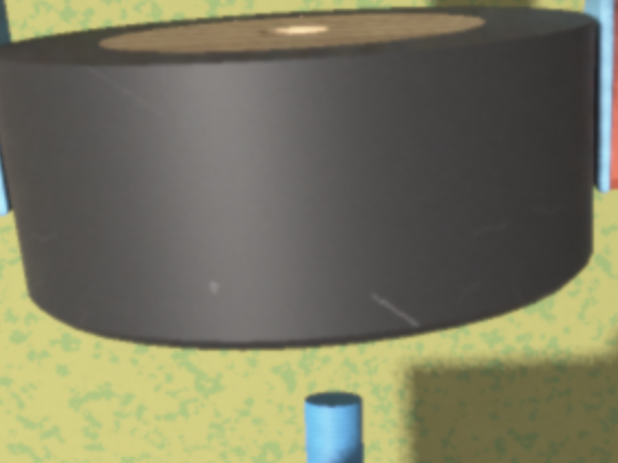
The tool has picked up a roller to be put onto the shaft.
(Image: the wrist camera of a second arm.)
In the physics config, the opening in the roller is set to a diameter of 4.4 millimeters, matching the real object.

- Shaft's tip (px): (333, 399)
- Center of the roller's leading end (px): (314, 268)
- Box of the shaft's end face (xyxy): [304, 391, 362, 407]
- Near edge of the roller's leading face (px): (316, 352)
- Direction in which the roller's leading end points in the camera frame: [0.05, 0.91, 0.42]
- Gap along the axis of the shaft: 9.0 mm
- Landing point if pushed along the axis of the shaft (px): (318, 398)
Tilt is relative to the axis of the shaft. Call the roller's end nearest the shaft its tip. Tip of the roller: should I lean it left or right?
Left.
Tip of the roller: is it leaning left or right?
Right.
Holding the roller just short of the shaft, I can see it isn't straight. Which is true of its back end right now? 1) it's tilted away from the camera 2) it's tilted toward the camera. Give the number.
2
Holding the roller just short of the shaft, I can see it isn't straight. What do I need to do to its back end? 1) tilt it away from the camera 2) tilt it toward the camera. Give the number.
1
